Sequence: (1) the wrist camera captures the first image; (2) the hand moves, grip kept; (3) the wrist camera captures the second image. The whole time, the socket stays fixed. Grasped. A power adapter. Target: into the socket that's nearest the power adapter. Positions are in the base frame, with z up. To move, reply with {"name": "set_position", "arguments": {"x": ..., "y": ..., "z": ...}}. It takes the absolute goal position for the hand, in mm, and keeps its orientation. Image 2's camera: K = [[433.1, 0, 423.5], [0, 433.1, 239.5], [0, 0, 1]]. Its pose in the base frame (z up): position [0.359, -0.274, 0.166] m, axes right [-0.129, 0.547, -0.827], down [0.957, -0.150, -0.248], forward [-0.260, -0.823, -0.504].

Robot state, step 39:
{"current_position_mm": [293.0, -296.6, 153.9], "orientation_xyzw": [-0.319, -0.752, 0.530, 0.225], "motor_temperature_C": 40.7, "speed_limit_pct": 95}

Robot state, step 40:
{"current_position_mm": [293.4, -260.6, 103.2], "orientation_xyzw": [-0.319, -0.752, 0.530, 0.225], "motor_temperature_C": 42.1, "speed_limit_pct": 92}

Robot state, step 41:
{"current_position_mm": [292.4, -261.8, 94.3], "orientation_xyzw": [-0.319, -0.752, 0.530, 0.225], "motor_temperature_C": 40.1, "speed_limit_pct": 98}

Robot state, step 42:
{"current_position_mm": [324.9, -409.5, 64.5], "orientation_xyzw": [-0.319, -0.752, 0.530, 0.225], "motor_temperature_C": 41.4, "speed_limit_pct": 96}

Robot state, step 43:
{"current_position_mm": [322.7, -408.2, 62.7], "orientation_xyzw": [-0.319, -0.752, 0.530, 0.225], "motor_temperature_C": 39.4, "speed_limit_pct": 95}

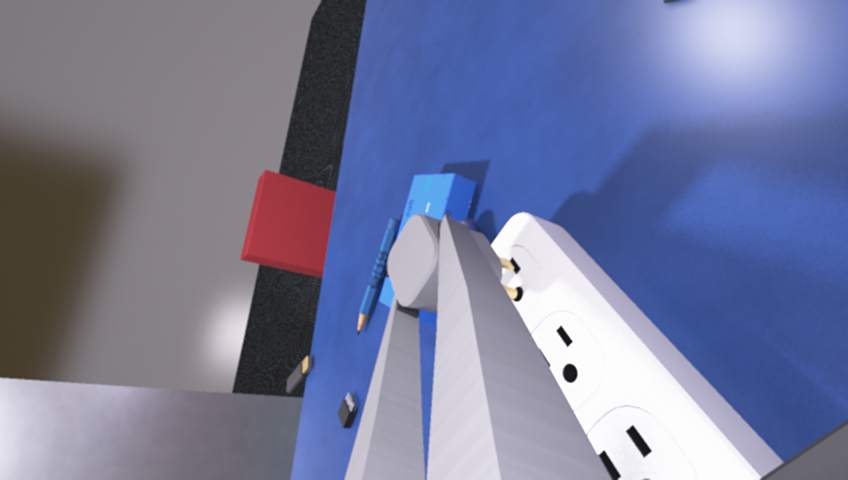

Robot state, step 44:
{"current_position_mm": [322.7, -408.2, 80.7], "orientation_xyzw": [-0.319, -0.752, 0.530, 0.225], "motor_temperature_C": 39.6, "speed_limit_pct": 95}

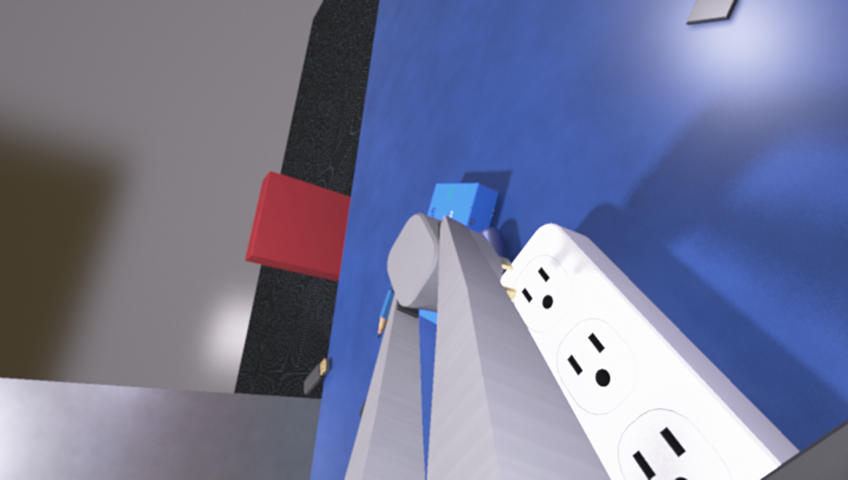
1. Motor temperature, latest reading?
39.6 C

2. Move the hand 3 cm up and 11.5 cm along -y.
{"name": "set_position", "arguments": {"x": 322.7, "y": -523.2, "z": 110.7}}
